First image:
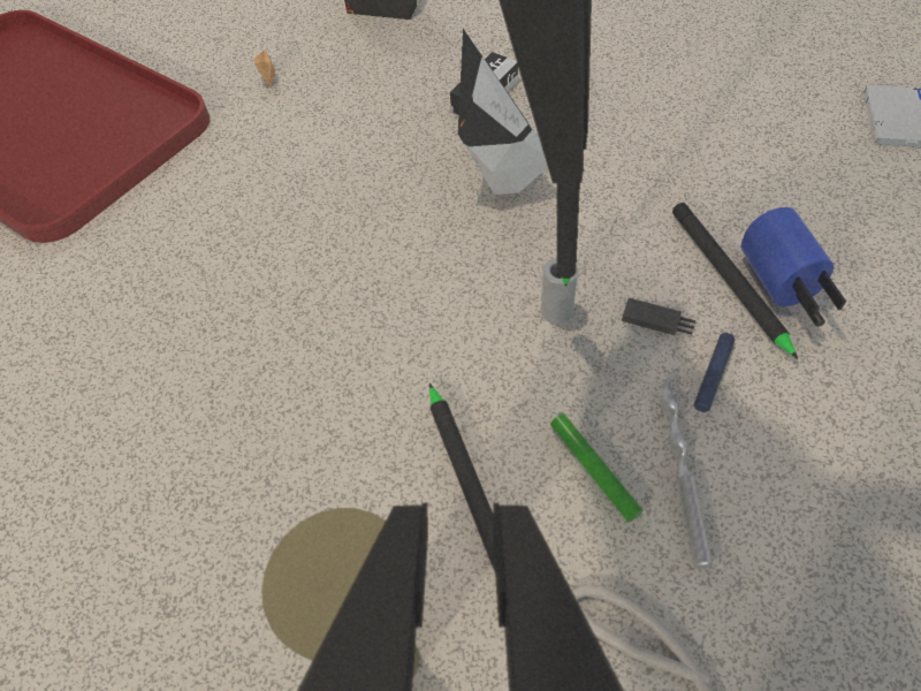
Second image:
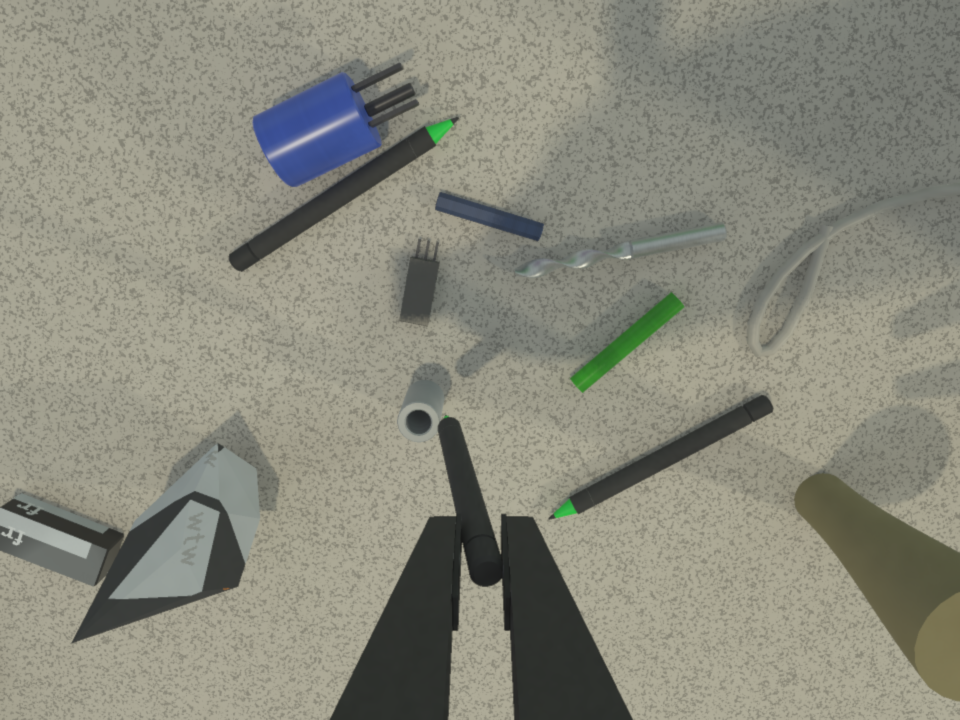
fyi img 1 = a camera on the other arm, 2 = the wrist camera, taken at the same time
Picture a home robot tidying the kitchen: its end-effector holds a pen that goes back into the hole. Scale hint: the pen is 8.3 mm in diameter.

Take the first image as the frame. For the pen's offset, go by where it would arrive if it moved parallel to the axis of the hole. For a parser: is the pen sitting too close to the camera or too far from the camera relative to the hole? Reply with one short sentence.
It is too close to the camera.

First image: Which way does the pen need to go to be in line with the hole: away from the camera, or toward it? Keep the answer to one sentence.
It needs to go away from the camera.

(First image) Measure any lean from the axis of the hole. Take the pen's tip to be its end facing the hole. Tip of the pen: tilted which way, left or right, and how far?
2° to the right

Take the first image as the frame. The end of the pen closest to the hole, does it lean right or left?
It leans right.

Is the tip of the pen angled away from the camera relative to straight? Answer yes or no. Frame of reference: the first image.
yes
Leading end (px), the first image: [565, 285]
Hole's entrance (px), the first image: [560, 269]
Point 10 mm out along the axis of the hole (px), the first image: [562, 255]
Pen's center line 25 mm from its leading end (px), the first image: [566, 254]
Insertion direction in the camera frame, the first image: [0.05, 0.56, 0.83]
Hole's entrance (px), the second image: [418, 422]
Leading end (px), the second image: [445, 415]
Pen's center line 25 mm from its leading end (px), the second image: [452, 441]
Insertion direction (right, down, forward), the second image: [0.00, -0.24, 0.97]
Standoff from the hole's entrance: 0.21 cm
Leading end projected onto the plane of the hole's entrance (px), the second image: [446, 414]
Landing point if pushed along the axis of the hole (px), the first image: [565, 288]

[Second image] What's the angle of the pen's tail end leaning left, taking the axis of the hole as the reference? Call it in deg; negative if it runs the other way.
-8

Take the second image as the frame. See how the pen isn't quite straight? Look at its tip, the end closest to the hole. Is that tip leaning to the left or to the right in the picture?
Left
